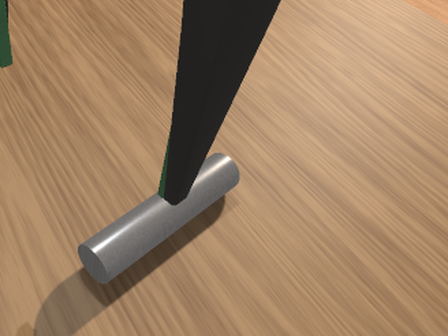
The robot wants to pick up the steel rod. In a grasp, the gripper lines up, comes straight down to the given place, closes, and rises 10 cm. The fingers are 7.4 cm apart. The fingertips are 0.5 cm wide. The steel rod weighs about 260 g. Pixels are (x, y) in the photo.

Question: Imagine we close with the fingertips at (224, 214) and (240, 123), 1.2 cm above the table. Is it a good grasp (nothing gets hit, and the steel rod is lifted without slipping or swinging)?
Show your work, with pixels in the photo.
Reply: Way in: clear.
The fingers overlap it by 0.9 cm from their tips.
They only catch its edge, so the first finger pushes it aside.
Answer: No
